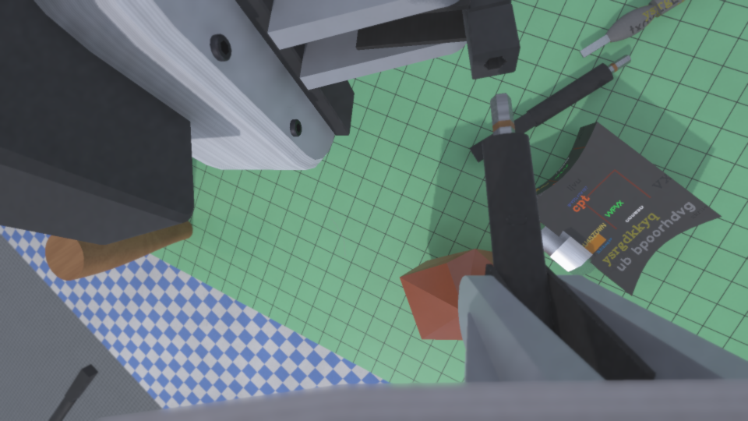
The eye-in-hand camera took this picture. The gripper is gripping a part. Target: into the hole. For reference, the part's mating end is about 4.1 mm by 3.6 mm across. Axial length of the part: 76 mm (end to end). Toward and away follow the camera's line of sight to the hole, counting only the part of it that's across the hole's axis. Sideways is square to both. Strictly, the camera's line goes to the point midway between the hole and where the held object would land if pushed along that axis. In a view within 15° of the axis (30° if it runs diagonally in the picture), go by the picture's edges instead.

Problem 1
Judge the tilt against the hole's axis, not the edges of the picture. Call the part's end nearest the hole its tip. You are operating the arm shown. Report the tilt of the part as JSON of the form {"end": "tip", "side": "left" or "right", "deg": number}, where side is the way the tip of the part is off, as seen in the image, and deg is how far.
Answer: {"end": "tip", "side": "right", "deg": 3}
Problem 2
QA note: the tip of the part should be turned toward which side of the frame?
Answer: Left
